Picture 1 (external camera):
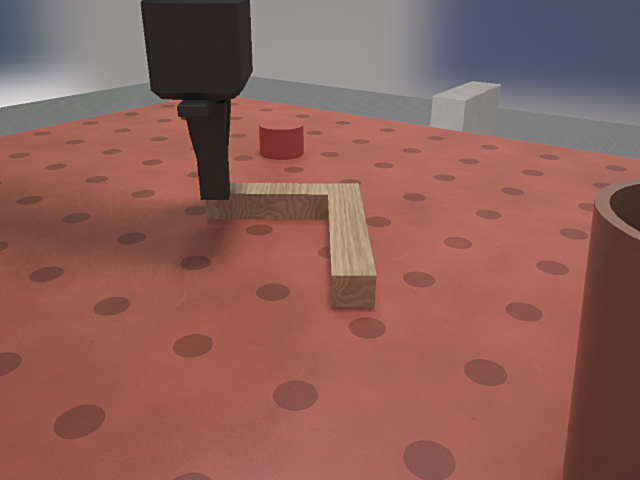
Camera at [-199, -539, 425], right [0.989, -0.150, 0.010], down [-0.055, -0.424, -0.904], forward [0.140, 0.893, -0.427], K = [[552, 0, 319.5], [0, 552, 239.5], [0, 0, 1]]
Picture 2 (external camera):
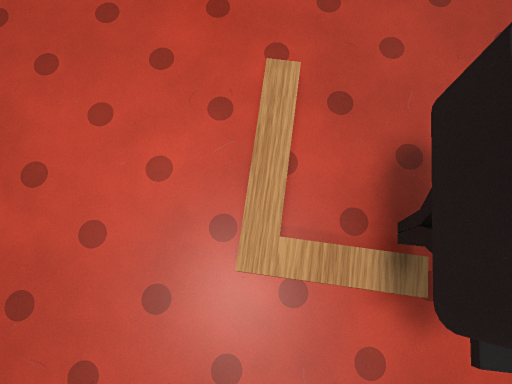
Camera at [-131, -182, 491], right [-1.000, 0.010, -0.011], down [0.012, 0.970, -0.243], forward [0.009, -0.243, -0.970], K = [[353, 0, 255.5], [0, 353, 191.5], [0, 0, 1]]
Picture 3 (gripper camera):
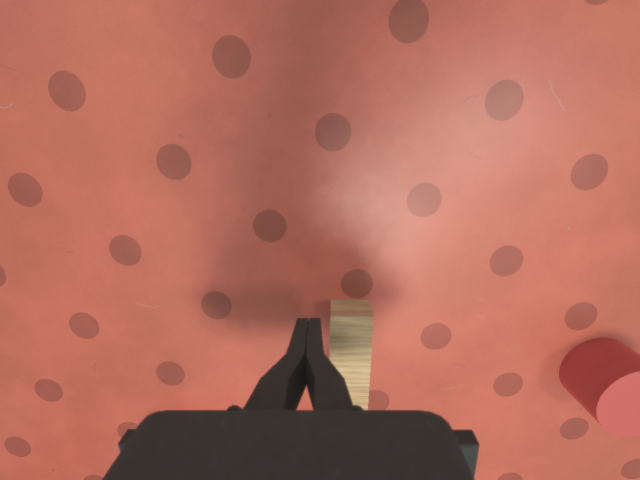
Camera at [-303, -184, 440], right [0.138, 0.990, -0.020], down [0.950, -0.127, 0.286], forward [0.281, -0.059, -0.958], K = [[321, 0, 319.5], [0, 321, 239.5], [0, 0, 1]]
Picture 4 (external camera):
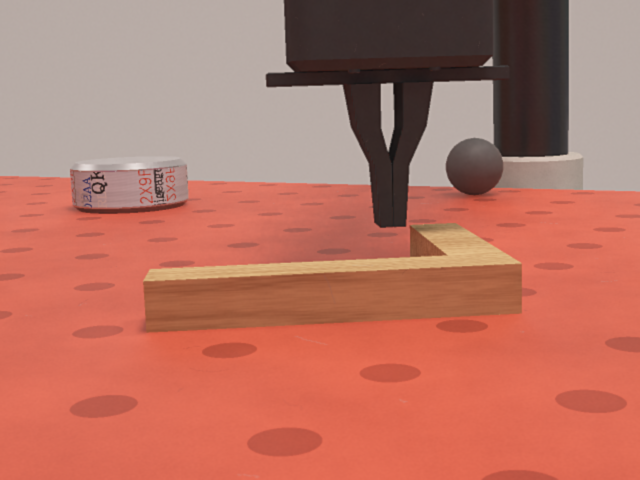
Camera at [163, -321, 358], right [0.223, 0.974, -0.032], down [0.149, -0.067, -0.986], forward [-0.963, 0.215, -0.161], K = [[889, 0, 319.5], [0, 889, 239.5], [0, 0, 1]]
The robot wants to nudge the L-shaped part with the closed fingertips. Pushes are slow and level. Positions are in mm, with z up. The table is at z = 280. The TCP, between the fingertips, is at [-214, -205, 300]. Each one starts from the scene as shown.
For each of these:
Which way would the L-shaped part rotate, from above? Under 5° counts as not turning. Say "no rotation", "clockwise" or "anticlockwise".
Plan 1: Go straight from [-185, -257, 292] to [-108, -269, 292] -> anticlockwise
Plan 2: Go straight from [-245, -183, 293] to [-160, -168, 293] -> clockwise
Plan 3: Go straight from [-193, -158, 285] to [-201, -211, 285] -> anticlockwise
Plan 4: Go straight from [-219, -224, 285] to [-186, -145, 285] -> clockwise
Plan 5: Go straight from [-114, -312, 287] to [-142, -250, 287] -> clockwise
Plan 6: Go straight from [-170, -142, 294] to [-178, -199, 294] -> anticlockwise
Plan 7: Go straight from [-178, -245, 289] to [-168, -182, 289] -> clockwise
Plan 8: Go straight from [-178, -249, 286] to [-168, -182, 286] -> clockwise
